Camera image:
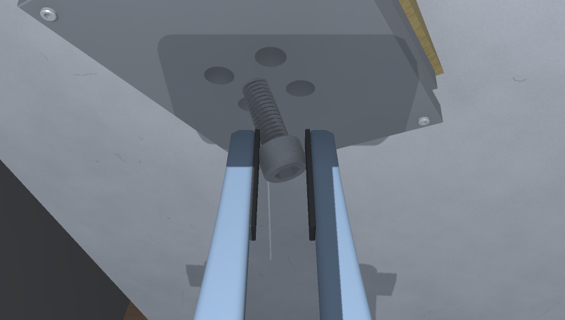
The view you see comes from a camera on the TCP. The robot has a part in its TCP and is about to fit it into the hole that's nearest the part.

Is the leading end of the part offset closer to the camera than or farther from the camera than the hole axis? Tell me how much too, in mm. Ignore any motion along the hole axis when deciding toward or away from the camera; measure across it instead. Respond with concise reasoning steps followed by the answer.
Tip at [254, 86], hole at [270, 57]
Gap along the axis ≈ 9.4 mm
Pushed straight in, it lands at [255, 59]
Its miss has a component of 2.9 px farther from the camera
Scale that way ≈ 2.14 px/mm
Offset = 2.9 / 2.14 = 1.4 mm
Final answer: farther, 1.4 mm
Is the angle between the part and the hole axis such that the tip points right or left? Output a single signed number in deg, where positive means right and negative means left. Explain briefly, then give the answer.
Tip at [254, 86]
20 mm back along its center line: [276, 145]
If it were straight, that would be at [252, 148]
The difference has a component of 24.1 px right
At about 3.73 px/mm, that's 24.1 / 3.73 = 6.5 mm
Its tail end leans asin(6.5 / 20) = 19° that way, so its tip points left
Final answer: -19
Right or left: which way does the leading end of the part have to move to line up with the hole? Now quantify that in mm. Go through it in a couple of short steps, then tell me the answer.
Tip at [254, 86], hole at [270, 57]
Gap along the axis ≈ 9.4 mm
Pushed straight in, it lands at [255, 59]
Its miss has a component of 15.1 px left
Scale that way ≈ 3.42 px/mm
Offset = 15.1 / 3.42 = 4.4 mm
Final answer: right, 4.4 mm
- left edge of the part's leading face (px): [241, 89]
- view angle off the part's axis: 57°
